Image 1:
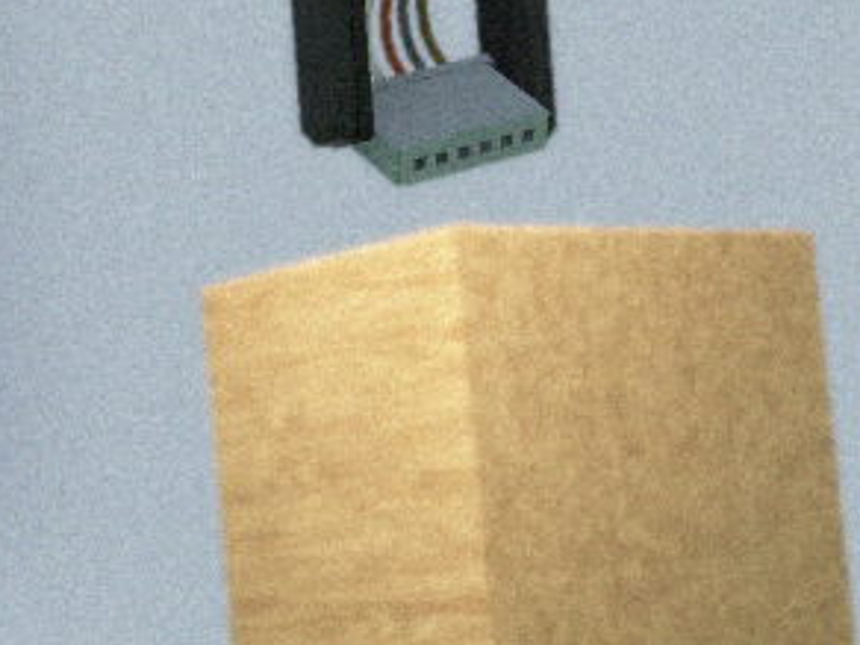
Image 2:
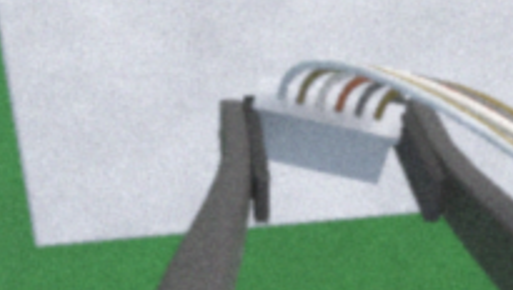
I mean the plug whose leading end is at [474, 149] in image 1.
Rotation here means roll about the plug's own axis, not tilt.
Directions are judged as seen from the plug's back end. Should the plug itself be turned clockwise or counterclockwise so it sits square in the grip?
counterclockwise
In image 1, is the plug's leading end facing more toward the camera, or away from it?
toward
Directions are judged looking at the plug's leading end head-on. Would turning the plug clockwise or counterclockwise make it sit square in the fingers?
clockwise
